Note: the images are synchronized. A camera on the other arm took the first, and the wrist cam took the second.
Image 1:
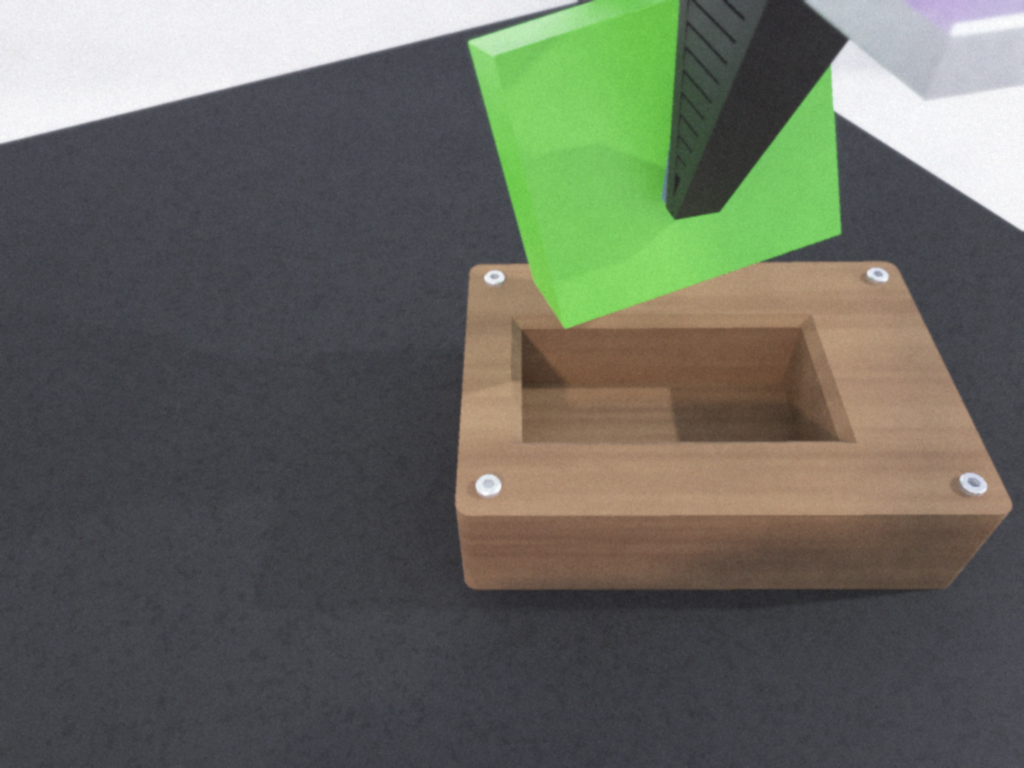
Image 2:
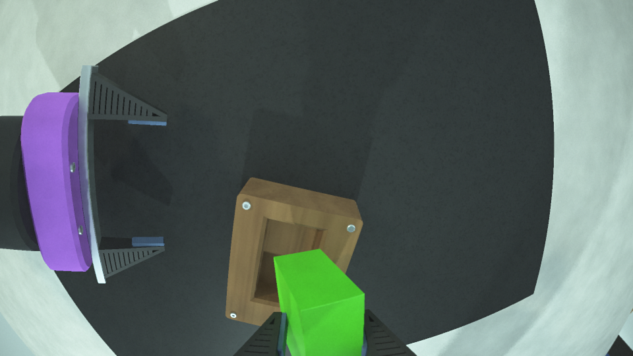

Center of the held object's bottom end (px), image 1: (678, 260)
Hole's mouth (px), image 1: (671, 374)
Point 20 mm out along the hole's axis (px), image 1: (686, 295)
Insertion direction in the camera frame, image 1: [0.01, 0.67, 0.74]
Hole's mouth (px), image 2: (285, 270)
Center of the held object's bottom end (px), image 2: (301, 297)
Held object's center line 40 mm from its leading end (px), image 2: (331, 348)
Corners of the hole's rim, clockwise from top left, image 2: (266, 220), (323, 232), (300, 309), (253, 299)
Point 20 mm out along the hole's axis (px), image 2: (281, 294)
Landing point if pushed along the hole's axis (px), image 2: (302, 273)
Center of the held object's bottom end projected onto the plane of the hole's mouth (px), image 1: (664, 337)
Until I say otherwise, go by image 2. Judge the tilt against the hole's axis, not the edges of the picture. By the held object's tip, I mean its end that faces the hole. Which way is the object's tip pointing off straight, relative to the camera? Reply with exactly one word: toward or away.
away
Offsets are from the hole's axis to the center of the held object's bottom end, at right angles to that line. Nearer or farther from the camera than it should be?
farther
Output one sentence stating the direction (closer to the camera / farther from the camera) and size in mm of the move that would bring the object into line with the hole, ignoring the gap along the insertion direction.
Move it 1.1 mm closer to the camera.
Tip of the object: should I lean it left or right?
Right.
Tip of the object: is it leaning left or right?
Left.
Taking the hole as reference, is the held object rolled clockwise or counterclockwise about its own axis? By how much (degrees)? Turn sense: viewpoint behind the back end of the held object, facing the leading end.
Counterclockwise, 15 degrees
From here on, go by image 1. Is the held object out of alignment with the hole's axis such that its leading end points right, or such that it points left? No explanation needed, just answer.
Right
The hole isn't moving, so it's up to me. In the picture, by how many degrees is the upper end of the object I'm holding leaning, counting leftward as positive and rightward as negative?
18°
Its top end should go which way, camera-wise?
Toward the camera.
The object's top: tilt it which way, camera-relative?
Toward the camera.
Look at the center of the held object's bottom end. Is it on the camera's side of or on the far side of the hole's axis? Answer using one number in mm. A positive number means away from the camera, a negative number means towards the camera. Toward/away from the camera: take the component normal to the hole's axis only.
9.6
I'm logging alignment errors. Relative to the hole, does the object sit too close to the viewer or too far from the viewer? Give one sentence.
It sits too far from the viewer.
